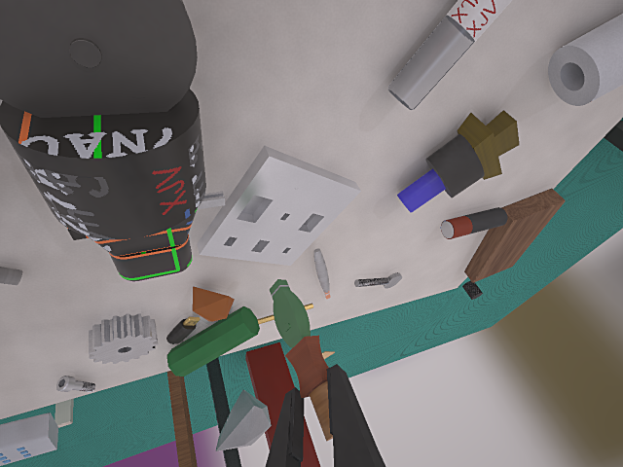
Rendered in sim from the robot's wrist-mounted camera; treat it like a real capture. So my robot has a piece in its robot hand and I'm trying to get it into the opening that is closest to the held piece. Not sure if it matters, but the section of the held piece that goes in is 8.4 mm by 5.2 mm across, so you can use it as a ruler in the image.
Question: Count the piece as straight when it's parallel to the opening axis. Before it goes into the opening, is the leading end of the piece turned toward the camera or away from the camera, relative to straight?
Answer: away

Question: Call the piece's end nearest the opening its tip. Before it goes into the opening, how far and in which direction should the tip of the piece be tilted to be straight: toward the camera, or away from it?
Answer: 2° toward the camera

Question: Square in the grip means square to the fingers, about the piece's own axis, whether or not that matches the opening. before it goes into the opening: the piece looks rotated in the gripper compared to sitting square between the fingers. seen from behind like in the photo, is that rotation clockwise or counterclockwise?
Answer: counterclockwise

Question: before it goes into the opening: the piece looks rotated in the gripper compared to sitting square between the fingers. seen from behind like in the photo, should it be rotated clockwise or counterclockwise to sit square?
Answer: clockwise

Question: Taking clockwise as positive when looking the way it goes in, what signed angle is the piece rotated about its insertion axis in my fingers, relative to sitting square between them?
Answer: -18°

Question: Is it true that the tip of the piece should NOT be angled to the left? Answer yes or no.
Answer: yes

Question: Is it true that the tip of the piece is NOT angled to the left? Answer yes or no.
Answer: no

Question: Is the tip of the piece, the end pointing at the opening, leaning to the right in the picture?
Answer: No

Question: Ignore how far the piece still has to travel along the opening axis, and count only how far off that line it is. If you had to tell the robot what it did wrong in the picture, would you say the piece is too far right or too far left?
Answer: I'd say it's too far right.

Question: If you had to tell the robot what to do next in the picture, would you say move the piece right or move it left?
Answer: I'd say move it left.

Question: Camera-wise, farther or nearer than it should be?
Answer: Farther

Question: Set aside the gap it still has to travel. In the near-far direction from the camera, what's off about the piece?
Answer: It's too far from the camera.
